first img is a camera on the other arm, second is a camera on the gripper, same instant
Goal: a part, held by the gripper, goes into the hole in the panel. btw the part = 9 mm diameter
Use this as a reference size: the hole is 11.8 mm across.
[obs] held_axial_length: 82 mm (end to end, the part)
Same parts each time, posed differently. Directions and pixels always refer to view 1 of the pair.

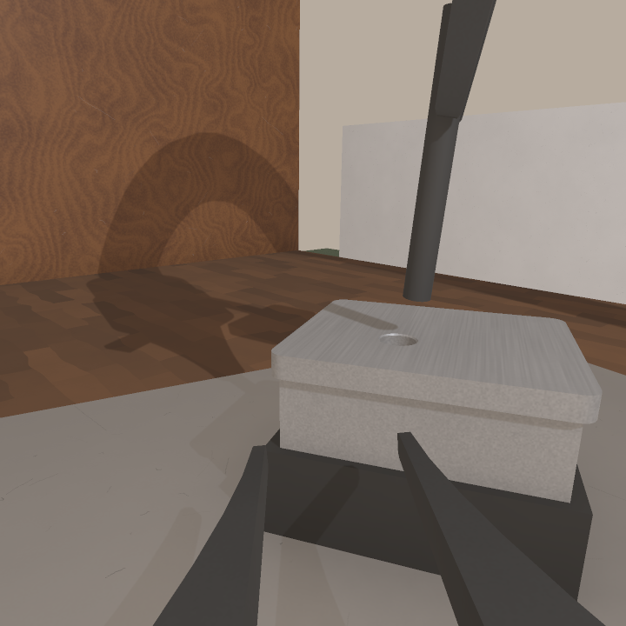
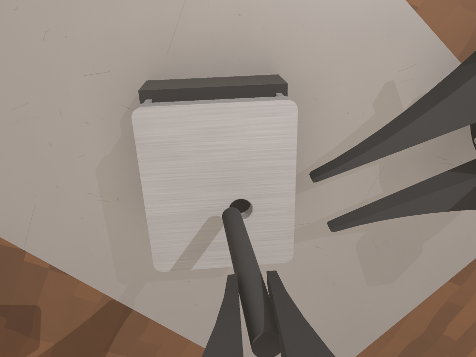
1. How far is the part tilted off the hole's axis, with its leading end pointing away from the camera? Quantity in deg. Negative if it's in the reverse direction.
4

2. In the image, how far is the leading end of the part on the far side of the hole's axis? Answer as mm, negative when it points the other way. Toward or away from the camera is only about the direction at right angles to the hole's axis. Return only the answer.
5

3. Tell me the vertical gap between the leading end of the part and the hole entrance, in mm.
13 mm

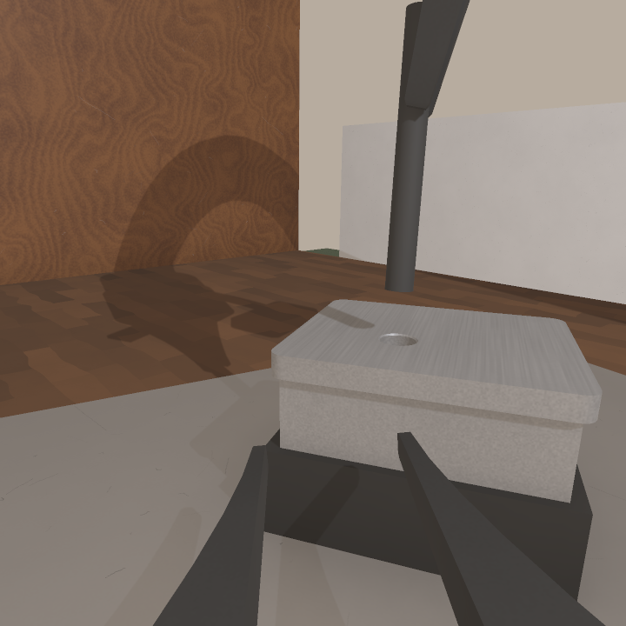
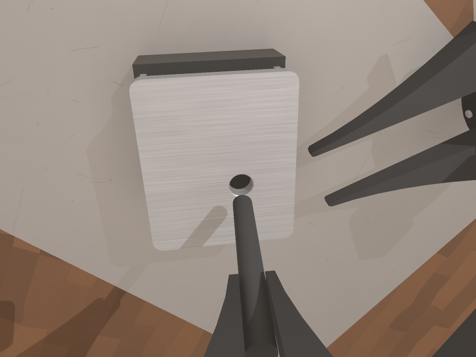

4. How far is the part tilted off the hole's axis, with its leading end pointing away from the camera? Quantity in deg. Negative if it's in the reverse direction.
-4

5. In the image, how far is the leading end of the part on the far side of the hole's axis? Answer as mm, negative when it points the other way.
2

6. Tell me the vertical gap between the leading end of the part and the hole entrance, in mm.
16 mm

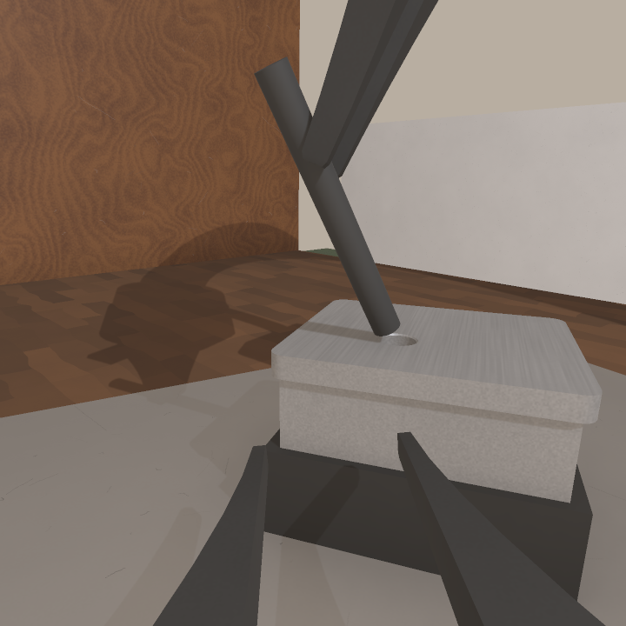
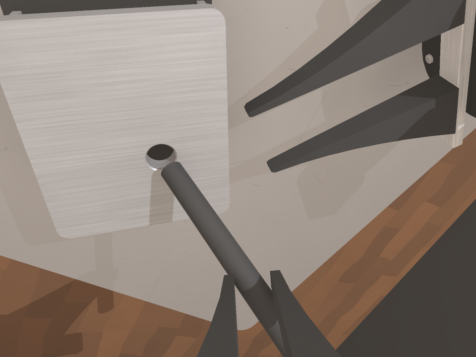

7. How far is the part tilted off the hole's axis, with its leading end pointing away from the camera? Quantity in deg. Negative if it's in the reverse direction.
19

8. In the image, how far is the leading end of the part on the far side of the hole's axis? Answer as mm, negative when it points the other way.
-3

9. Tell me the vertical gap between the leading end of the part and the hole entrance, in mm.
5 mm

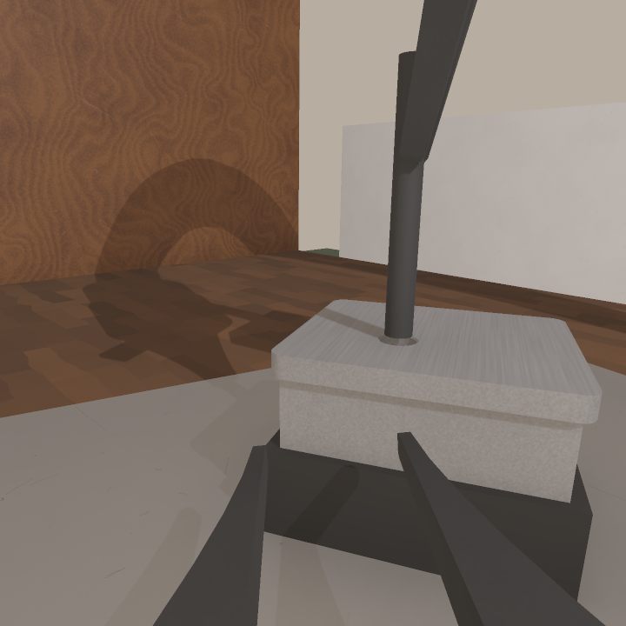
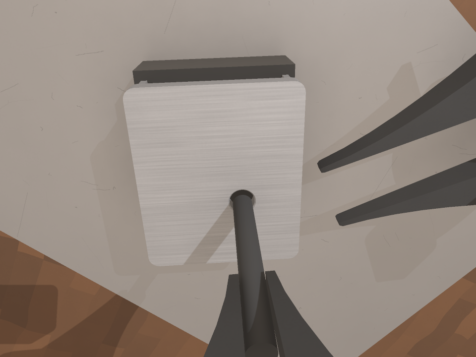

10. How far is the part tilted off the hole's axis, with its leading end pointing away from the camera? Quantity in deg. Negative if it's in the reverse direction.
0

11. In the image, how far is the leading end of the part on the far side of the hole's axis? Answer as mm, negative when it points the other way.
0

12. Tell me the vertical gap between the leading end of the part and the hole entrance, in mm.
2 mm

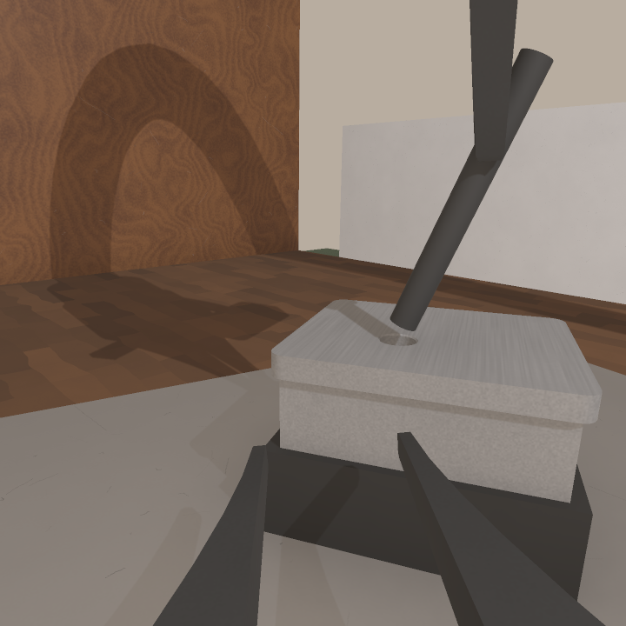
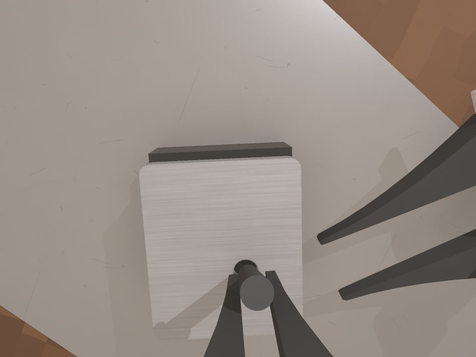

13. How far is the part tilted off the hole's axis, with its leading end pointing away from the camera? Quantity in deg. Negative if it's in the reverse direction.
2

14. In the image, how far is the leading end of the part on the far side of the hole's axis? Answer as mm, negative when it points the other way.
-1

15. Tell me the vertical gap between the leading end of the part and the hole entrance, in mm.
6 mm

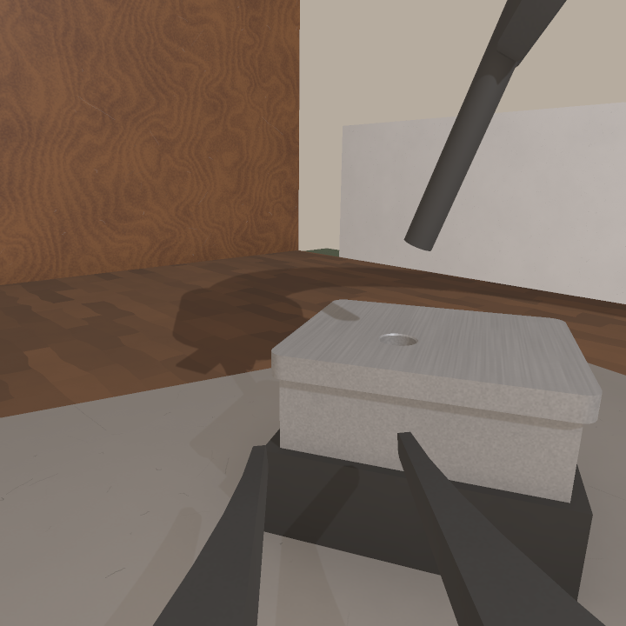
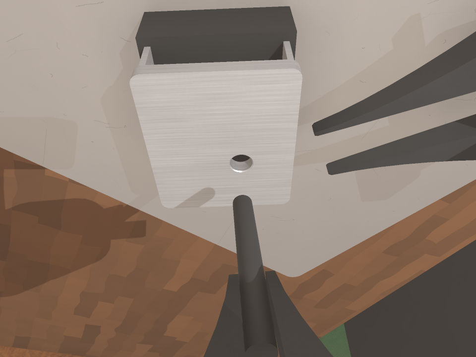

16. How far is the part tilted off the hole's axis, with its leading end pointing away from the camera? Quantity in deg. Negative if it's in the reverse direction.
5

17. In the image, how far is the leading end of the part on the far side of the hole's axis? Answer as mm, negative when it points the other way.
0

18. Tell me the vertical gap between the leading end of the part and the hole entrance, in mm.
31 mm
